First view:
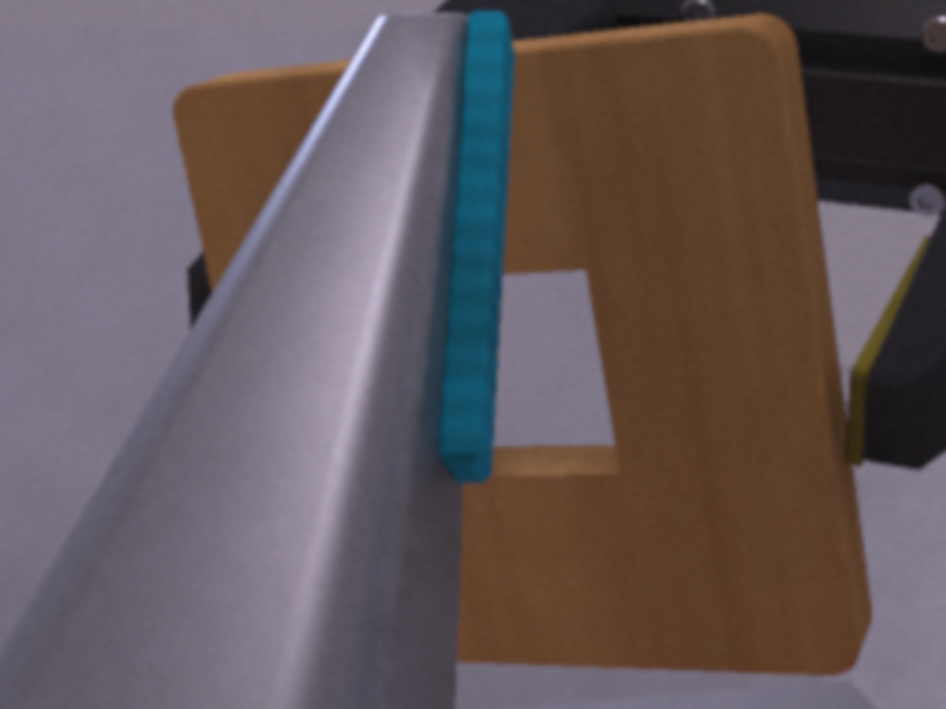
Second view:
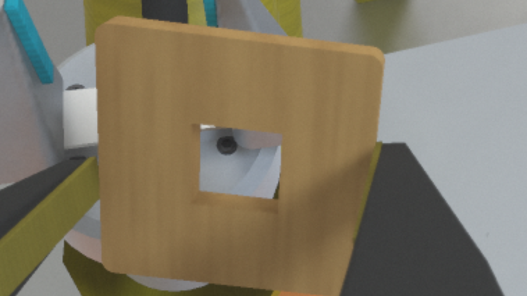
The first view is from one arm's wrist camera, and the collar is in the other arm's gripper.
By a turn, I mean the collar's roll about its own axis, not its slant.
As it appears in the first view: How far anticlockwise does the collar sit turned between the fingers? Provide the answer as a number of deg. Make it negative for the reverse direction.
10.6
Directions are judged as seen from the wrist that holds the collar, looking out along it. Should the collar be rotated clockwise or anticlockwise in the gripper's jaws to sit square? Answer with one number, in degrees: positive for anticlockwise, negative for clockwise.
10.6
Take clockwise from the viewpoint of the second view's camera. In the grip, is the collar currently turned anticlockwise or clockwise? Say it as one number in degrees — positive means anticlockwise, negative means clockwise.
-10.6
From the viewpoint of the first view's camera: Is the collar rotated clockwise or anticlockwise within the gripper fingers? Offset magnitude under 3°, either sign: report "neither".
anticlockwise
